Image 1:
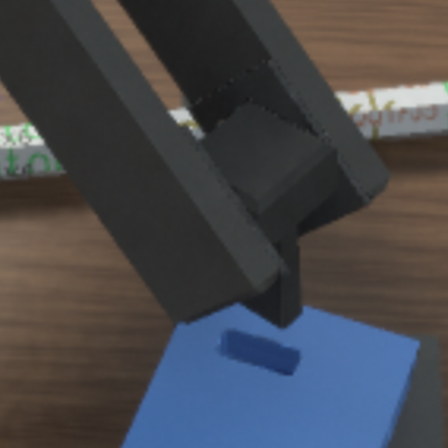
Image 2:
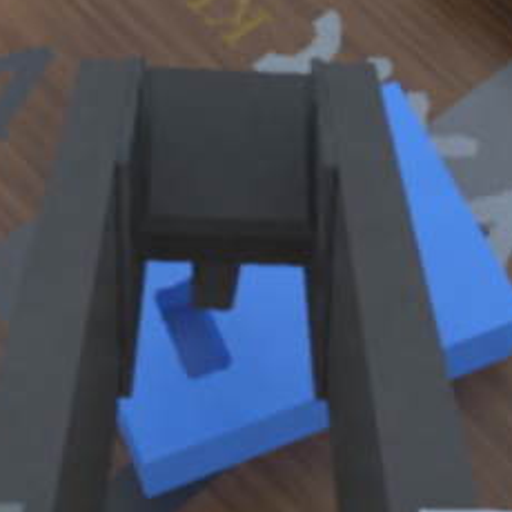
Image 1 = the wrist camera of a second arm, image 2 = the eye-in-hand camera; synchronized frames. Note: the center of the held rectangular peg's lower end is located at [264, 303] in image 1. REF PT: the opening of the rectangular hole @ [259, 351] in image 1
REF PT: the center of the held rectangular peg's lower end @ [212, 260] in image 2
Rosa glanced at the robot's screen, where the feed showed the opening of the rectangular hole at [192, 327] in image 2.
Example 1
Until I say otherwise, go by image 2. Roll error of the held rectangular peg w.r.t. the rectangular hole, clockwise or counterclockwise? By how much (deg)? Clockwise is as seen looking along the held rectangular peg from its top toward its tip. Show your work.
Across its tip, its midline runs from [191, 259] to [234, 260]
Matched to the rectangular hole, that would run from [192, 267] to [232, 252]
So it's rolled about 23° clockwise
=> 23° clockwise
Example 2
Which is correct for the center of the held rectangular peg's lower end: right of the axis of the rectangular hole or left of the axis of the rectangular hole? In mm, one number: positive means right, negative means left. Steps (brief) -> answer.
Tip at [212, 260], rectangular hole at [192, 327]
Gap along the axis ≈ 13.0 mm
Pushed straight in, it lands at [212, 318]
Its miss has a component of 20.8 px right
Scale that way ≈ 9.82 px/mm
Offset = 20.8 / 9.82 = 2.1 mm
=> 2.1
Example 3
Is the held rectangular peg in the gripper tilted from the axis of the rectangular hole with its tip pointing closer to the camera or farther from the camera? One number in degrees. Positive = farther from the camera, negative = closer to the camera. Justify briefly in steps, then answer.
Tip at [212, 260]
20 mm back along its center line: [224, 181]
If it were straight, that would be at [212, 149]
The difference has a component of 30.7 px closer to the camera
At about 10.41 px/mm, that's 30.7 / 10.41 = 2.9 mm
Its top leans asin(2.9 / 20) = 8° that way, so its tip points farther from the camera
=> 8
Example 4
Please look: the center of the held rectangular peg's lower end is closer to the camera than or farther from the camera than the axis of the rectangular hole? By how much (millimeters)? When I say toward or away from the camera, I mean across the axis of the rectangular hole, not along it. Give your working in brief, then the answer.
Image 2: tip at [212, 260], rectangular hole at [192, 327]
Image 1: tip at [264, 303], rectangular hole at [259, 351]
Let g be the gap along the axis, d the offset away from image 2's camera, and s the offset to the right in image 2
s ≈ 2.1 mm
In image 2 it looks 6.3 mm out along the axis: 0.42 g + 0.91 d - 0.02 s = 6.3
In image 1 it looks 6.1 mm out along the axis: 0.61 g - 0.42 d - 0.67 s = 6.1
Solving: g = 13.0 mm, d = 1.0 mm
=> 1.0 mm farther
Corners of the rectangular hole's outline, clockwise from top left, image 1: [227, 326], [302, 350], [292, 376], [215, 352]
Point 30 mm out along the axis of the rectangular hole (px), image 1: [282, 203]
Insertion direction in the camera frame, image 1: [-0.01, 0.57, 0.82]
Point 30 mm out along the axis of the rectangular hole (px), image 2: [187, 178]
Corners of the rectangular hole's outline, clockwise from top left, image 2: [151, 291], [194, 276], [233, 364], [189, 381]
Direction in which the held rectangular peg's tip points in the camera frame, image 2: [-0.05, 0.40, 0.92]
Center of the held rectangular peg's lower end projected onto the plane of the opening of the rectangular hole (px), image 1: [254, 364]
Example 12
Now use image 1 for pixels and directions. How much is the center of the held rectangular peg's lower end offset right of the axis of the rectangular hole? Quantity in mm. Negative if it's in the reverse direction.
-0.3
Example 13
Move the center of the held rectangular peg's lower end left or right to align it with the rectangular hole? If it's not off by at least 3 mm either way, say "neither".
neither
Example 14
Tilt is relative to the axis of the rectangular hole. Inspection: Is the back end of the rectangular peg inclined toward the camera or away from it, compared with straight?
The back end is inclined 2° away from the camera.
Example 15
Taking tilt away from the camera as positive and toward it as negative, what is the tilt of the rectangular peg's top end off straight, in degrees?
+2°
